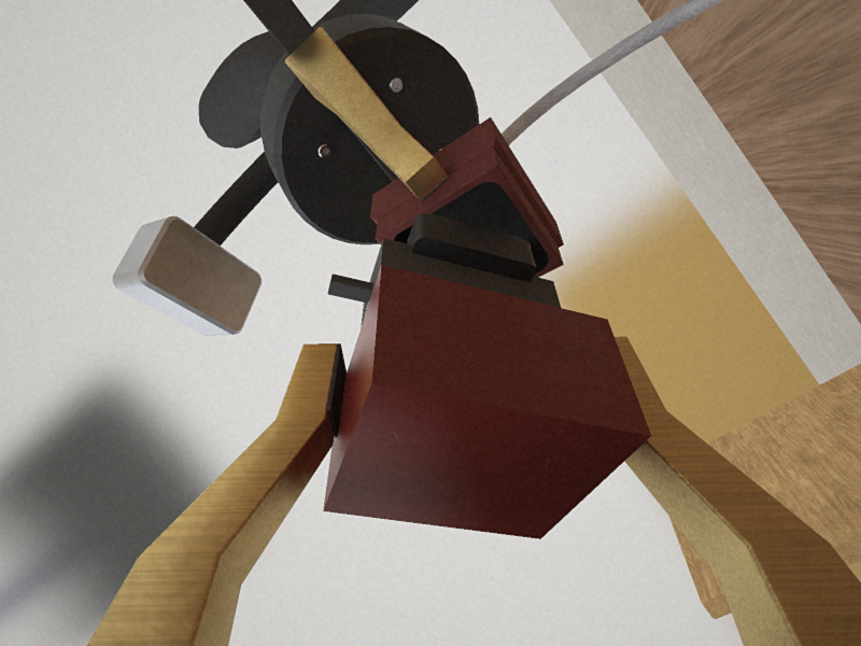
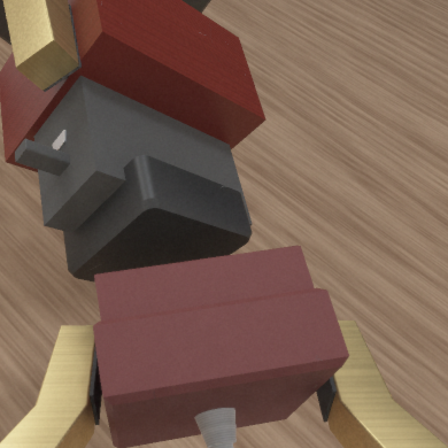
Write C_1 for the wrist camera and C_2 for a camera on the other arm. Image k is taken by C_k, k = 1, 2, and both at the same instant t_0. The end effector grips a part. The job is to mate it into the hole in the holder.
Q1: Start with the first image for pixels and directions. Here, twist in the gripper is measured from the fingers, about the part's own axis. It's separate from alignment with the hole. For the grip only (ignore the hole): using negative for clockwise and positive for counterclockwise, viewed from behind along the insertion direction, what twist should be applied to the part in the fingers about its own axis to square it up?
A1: 19.2°
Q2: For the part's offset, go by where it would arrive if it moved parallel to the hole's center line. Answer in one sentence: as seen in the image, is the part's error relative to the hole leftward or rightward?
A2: Its error is leftward.
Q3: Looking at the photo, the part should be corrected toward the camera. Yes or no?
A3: No
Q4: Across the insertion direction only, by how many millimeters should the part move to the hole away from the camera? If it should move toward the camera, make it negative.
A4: +2.5 mm
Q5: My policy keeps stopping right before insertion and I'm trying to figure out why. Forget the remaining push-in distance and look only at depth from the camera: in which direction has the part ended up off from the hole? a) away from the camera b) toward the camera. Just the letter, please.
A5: b
